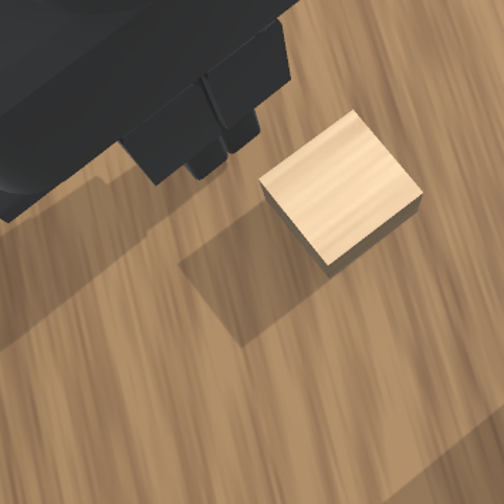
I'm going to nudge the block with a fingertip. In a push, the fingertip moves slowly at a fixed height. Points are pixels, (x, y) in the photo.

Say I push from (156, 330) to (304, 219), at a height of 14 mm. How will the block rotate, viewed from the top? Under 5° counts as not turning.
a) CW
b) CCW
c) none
c
